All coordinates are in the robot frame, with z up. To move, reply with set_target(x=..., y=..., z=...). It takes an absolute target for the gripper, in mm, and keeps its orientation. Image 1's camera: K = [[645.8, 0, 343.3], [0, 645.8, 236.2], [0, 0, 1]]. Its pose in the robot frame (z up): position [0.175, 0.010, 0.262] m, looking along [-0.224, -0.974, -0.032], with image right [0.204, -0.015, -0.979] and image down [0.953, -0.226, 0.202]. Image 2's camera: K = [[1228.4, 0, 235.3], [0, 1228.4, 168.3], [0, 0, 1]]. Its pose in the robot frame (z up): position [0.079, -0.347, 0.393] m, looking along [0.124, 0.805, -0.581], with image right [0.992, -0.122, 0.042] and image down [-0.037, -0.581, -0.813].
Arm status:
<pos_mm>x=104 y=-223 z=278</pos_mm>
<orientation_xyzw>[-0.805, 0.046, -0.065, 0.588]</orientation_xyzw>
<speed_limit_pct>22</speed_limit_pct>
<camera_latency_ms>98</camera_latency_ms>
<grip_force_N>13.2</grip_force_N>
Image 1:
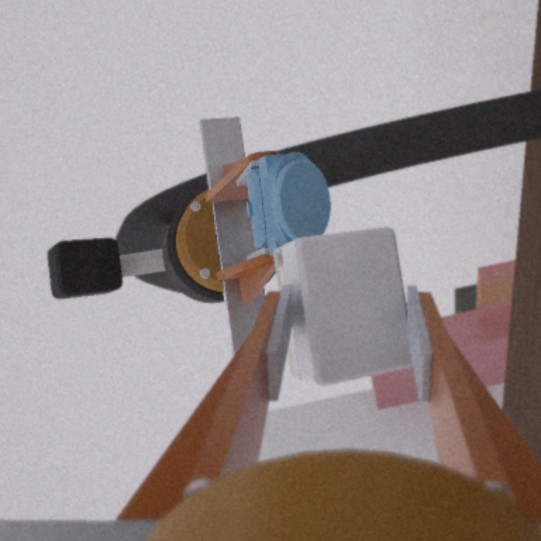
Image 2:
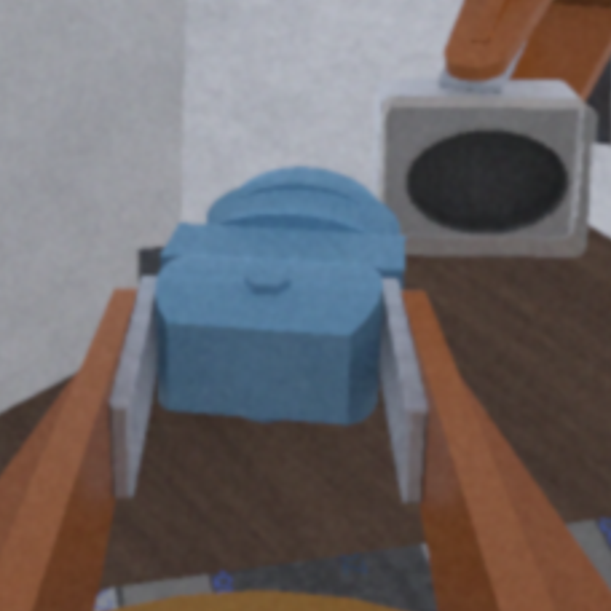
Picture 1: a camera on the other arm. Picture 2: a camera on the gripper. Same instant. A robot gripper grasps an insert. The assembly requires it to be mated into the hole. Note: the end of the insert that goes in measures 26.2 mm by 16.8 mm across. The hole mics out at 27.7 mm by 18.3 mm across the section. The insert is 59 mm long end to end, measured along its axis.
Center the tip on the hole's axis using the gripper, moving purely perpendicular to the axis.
set_target(x=136, y=-227, z=281)
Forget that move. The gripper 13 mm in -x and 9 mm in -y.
set_target(x=91, y=-232, z=278)
